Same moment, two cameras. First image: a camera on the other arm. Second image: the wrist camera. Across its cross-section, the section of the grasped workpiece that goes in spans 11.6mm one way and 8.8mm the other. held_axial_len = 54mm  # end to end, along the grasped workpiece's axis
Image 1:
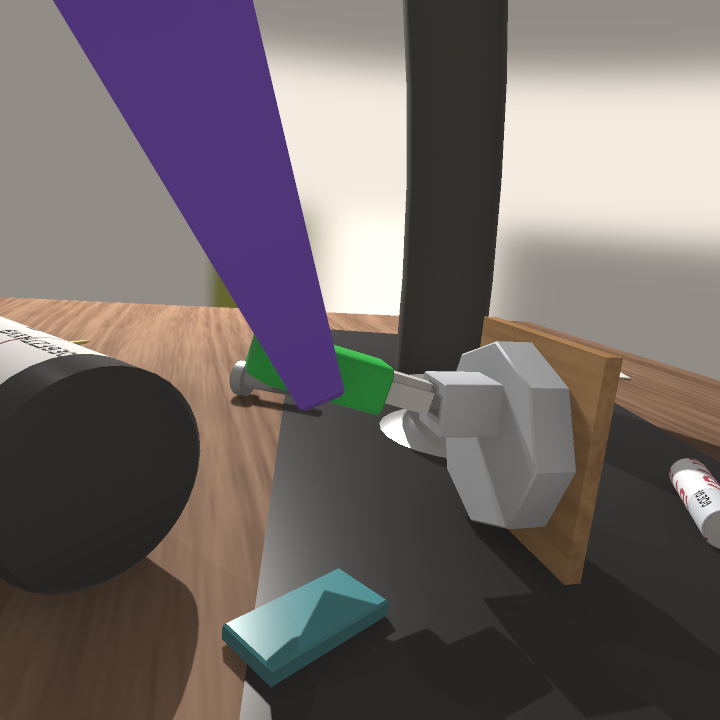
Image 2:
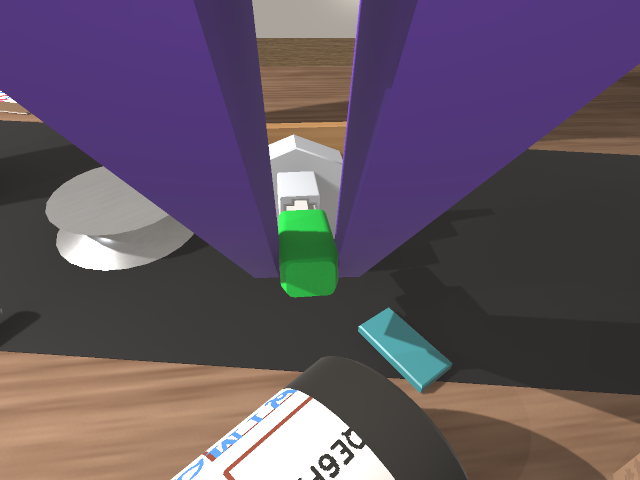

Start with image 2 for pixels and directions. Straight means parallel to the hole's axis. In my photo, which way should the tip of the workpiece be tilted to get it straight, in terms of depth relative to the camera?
Toward the camera

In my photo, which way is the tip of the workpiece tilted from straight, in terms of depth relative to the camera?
Away from the camera

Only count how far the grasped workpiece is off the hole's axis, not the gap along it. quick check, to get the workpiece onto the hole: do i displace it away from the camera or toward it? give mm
away from the camera, 1.3 mm

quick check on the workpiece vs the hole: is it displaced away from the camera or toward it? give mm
toward the camera, 1.3 mm

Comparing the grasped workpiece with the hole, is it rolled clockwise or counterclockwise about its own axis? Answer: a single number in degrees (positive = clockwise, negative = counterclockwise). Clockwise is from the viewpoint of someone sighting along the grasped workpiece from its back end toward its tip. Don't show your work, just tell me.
-1

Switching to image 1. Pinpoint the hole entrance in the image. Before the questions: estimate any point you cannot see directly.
[431, 403]

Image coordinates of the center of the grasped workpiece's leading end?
[424, 399]

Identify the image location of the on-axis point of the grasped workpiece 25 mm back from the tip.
[349, 377]

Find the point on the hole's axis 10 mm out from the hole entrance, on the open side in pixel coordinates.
[401, 403]

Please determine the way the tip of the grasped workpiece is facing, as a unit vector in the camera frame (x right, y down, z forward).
[0.92, 0.28, 0.29]

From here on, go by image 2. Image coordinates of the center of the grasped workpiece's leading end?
[300, 212]

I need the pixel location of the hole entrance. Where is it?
[300, 211]

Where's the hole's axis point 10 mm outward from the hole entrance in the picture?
[302, 226]

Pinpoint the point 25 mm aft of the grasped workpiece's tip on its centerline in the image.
[304, 238]

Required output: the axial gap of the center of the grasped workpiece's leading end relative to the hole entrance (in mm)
2.5

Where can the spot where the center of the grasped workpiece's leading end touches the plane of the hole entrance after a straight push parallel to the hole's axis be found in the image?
[300, 209]

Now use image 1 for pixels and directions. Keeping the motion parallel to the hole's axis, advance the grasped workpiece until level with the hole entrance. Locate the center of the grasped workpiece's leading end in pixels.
[432, 399]
